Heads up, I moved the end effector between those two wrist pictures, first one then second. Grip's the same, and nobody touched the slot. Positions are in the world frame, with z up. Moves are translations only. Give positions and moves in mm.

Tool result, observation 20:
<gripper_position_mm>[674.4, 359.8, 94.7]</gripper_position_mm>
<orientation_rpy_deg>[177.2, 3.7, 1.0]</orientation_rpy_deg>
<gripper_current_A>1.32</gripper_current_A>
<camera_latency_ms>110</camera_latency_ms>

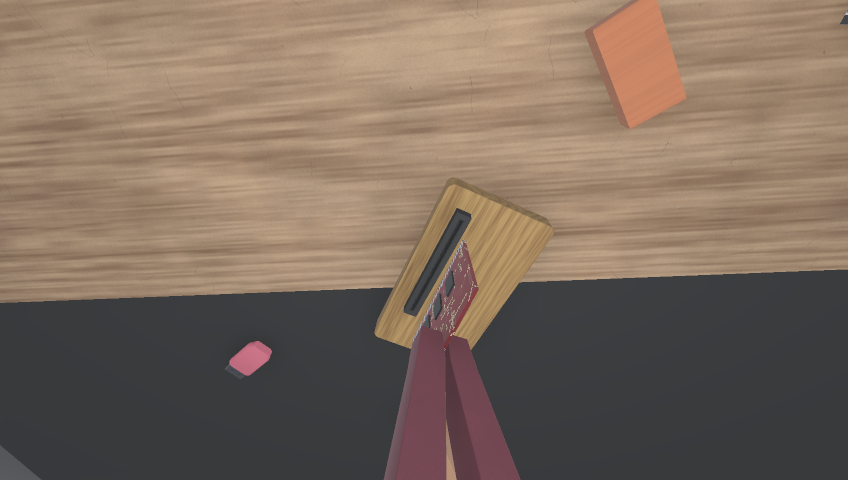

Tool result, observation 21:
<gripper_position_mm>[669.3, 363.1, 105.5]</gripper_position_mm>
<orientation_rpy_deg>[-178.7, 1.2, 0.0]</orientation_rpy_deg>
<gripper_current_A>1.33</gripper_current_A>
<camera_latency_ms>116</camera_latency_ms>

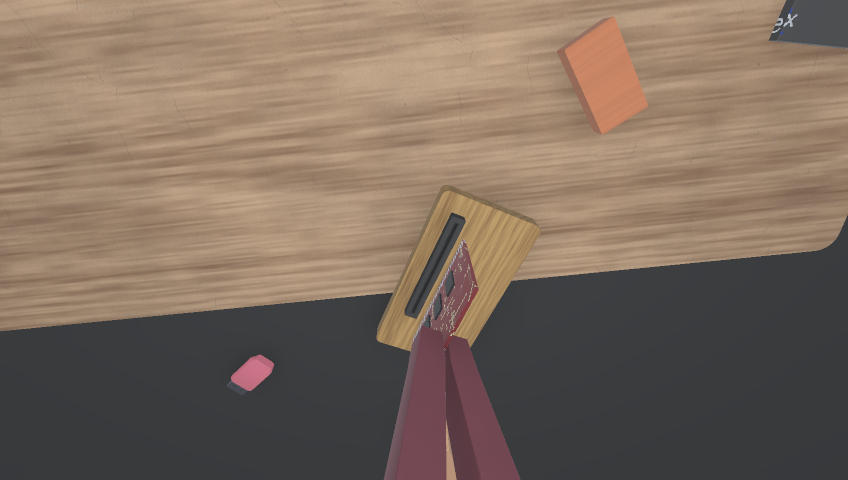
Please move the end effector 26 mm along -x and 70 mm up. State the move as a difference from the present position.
[-26.0, 0.0, 70.0]

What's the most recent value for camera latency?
116 ms
